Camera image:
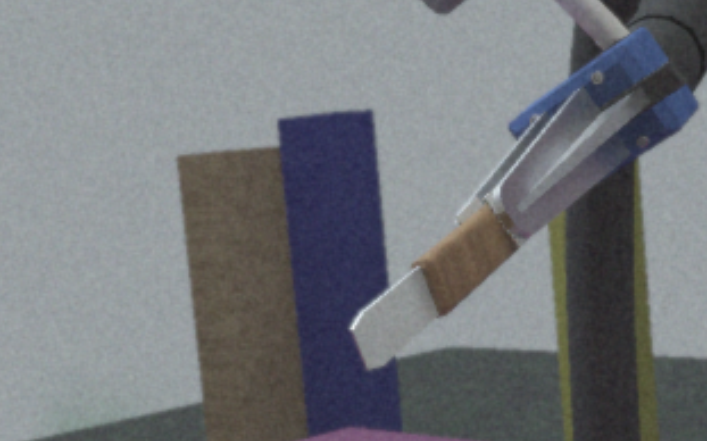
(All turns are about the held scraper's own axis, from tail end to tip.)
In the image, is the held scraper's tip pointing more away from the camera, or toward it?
toward
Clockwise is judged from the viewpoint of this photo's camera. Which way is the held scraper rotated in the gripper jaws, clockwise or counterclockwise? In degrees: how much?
clockwise, 16.5°
